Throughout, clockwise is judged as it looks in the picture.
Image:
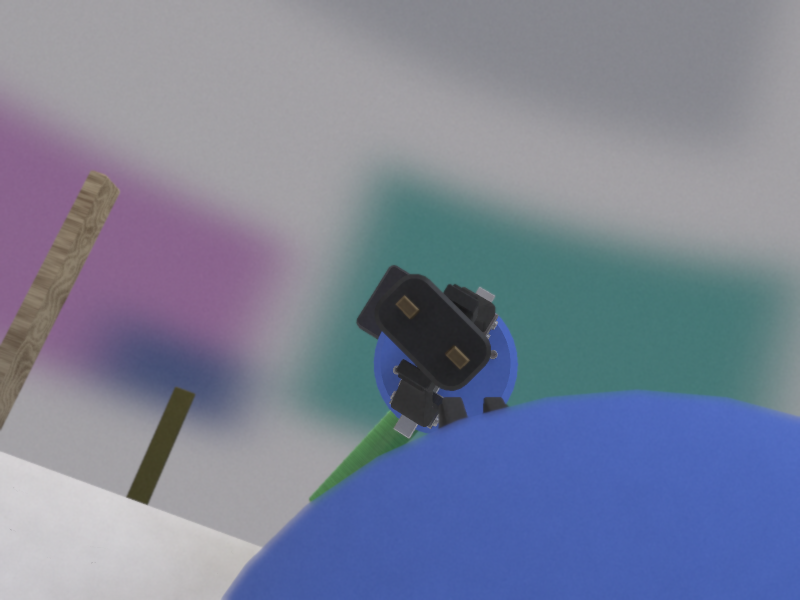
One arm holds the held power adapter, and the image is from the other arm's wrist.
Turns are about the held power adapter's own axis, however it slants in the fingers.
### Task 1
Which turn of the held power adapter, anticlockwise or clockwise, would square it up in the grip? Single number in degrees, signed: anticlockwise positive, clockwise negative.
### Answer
+13.8
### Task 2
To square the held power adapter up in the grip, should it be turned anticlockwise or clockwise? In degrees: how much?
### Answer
13.8 deg anticlockwise
